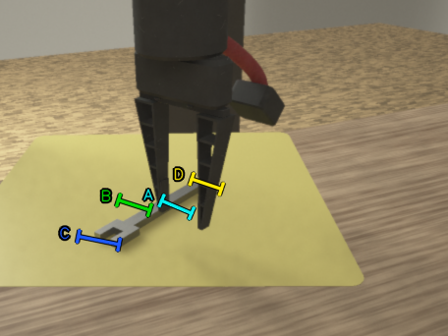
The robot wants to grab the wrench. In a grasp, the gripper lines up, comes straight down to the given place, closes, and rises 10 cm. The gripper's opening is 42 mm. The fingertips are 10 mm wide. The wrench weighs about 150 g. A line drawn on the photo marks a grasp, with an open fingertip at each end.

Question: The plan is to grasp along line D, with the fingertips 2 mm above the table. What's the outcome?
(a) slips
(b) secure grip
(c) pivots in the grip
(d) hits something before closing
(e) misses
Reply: b
